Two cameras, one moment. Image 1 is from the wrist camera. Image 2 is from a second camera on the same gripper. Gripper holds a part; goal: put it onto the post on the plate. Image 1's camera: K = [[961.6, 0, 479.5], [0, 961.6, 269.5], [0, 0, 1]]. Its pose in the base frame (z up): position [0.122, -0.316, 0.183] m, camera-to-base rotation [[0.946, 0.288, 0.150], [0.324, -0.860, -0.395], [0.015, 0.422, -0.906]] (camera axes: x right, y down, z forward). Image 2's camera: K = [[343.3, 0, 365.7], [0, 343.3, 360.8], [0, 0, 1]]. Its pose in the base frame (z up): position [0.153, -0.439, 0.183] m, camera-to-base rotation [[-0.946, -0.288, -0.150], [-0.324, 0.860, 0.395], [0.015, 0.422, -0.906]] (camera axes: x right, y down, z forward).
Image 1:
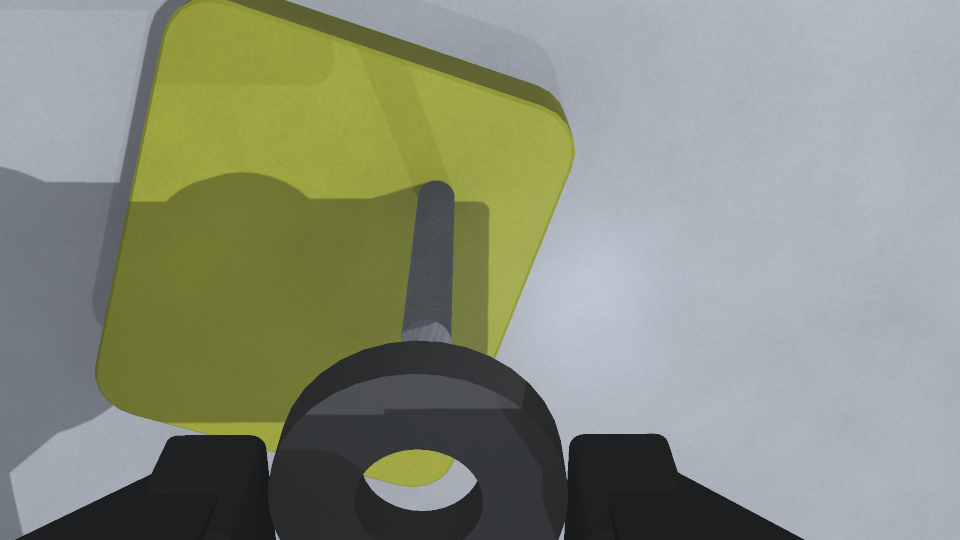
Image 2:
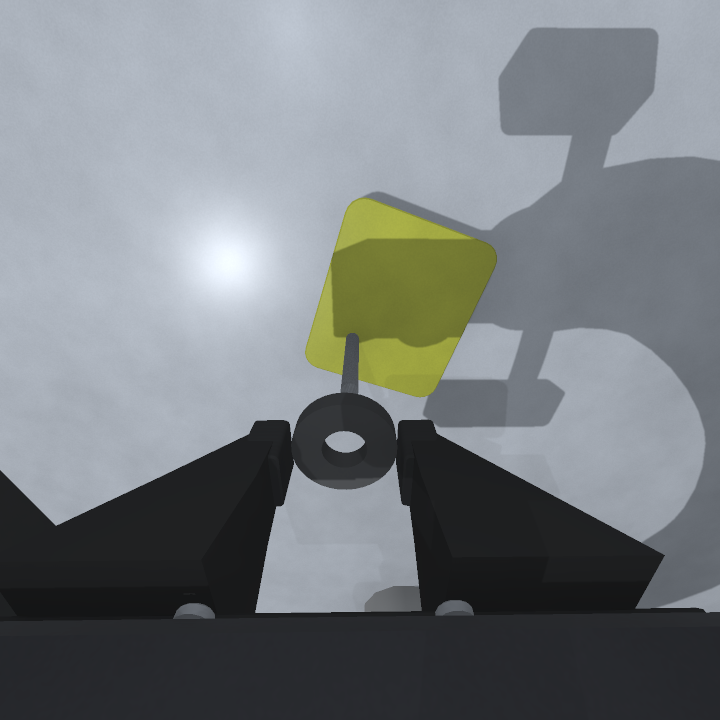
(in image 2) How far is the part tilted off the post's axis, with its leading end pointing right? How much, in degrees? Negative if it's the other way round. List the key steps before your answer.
Leading end at [345, 435]
10 mm back along its center line: [344, 457]
If it were straight, that would be at [344, 457]
The difference has a component of 0.0 px left
At about 3.6 px/mm, that's 0.0 / 3.6 = 0.0 mm
Its tail end leans asin(0.0 / 10) = 0° that way
Answer: 0
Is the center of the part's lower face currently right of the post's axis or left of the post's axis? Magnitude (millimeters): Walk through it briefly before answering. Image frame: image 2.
Leading end at [345, 435], post at [349, 391]
Gap along the axis ≈ 26.6 mm
Pushed straight on, it lands at [348, 391]
Its miss has a component of 1.2 px left
Scale that way ≈ 2.67 px/mm
Offset = 1.2 / 2.67 = 0.4 mm
Answer: left, 0.4 mm
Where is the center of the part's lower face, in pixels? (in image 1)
[421, 462]
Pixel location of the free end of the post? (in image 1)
[425, 342]
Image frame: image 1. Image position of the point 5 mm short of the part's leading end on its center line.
[419, 491]
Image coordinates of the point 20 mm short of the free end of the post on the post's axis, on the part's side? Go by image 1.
[419, 428]
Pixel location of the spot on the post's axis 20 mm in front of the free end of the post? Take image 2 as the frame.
[347, 422]
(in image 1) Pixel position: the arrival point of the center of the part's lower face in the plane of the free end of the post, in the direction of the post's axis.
[429, 341]
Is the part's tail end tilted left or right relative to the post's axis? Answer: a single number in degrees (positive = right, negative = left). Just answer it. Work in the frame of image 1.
0
